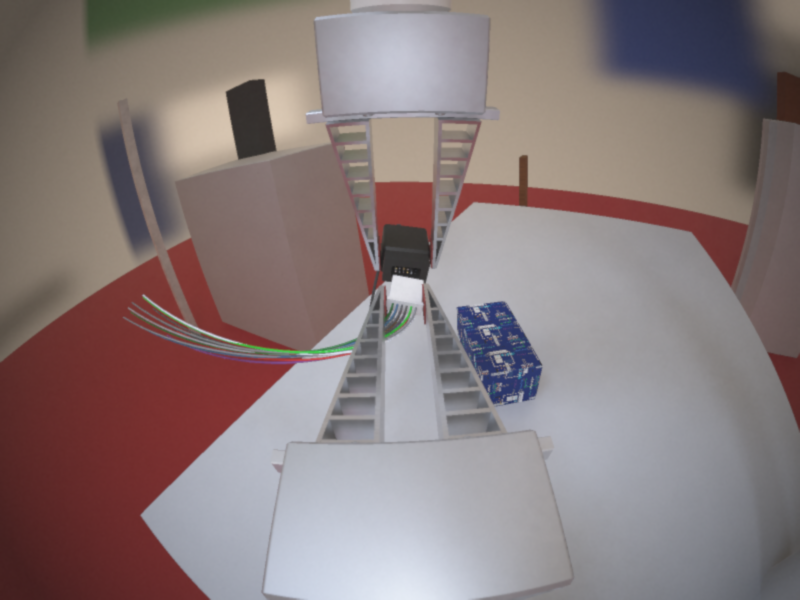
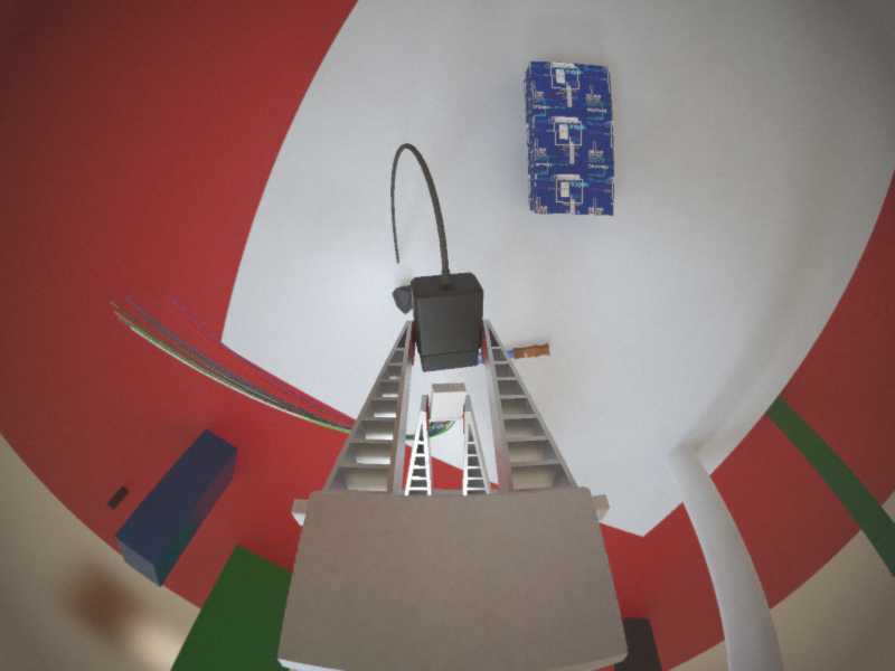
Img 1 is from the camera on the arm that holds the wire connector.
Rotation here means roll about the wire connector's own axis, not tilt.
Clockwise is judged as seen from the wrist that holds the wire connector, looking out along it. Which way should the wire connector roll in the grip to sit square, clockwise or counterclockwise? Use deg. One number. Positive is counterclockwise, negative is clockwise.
11
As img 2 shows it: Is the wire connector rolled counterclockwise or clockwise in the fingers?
Counterclockwise
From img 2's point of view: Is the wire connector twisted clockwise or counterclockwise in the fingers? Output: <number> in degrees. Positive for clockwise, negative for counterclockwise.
-11
